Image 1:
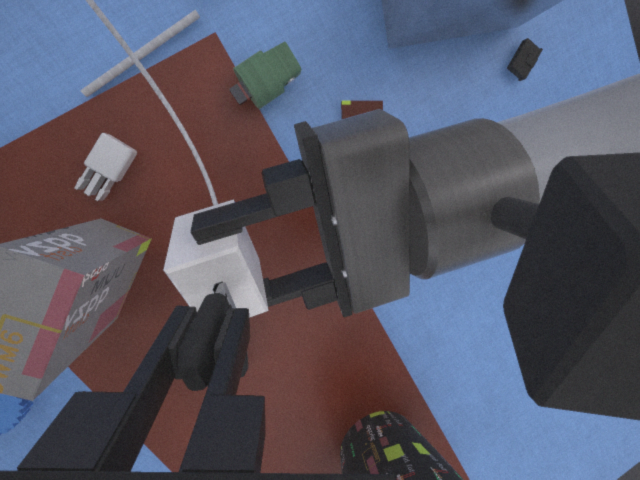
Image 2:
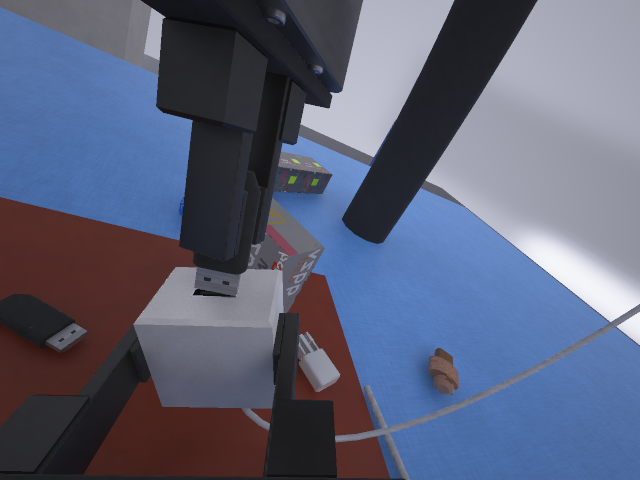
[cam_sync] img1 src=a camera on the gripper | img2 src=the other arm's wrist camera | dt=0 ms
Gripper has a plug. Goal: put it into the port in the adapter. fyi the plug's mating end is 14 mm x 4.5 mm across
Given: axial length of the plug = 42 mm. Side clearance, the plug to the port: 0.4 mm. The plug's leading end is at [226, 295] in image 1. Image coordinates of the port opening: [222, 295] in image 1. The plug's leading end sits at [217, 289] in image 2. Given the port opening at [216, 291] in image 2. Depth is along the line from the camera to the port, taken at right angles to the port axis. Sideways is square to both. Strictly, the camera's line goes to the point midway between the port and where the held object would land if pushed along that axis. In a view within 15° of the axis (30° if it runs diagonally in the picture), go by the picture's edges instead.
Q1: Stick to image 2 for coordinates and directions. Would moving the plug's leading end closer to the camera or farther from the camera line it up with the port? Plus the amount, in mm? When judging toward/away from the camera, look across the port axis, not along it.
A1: 2 mm farther
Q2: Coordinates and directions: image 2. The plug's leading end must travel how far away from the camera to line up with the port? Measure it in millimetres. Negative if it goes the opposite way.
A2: 2
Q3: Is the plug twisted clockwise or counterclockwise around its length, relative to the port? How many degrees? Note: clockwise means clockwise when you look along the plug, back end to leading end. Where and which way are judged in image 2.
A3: 1 deg clockwise
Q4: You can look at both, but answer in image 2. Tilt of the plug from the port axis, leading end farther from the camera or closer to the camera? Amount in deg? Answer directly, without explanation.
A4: 8 deg closer
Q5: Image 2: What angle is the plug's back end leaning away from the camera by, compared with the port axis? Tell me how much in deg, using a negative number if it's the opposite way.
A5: 8
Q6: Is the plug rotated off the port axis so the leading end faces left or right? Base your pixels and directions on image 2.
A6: Left
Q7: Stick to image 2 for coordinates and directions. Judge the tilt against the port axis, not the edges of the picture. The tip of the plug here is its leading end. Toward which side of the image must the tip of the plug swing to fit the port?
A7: Right
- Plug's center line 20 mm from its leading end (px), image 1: [212, 328]
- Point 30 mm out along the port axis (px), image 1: [223, 352]
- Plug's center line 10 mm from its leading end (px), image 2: [221, 263]
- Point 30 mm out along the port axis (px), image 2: [203, 214]
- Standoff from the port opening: 2 mm
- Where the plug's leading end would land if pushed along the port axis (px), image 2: [217, 295]
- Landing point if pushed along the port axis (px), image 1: [226, 291]
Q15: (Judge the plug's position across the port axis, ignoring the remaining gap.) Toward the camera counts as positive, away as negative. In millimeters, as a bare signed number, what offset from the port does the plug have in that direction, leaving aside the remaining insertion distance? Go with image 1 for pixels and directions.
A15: 2
